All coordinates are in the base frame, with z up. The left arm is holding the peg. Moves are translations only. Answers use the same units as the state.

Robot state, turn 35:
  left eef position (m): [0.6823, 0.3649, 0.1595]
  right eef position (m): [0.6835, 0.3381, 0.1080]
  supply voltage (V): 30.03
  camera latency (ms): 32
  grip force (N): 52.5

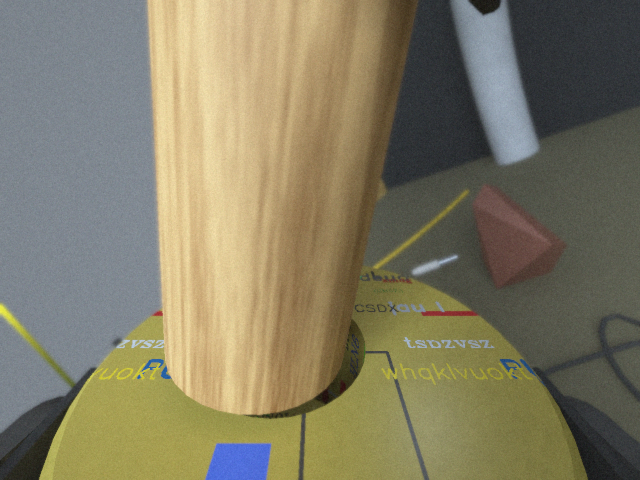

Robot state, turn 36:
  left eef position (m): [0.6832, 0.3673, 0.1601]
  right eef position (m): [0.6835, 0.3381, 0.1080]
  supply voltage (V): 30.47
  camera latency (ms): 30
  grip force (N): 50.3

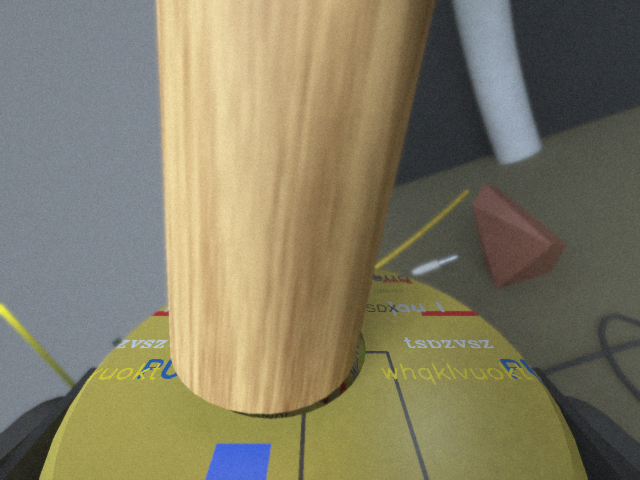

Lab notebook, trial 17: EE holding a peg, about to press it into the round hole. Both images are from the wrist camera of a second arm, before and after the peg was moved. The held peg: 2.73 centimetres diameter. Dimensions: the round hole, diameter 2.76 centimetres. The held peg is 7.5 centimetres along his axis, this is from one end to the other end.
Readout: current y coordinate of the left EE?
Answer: 0.3673 m

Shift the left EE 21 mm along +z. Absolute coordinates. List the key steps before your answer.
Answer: Now at [0.6832, 0.3673, 0.1601]
Move by [0.0000, 0.0000, 0.0210]
x: 0.6832 + 0.0000 = 0.6832
y: 0.3673 + 0.0000 = 0.3673
z: 0.1601 + 0.0210 = 0.1811
So: [0.6832, 0.3673, 0.1811]
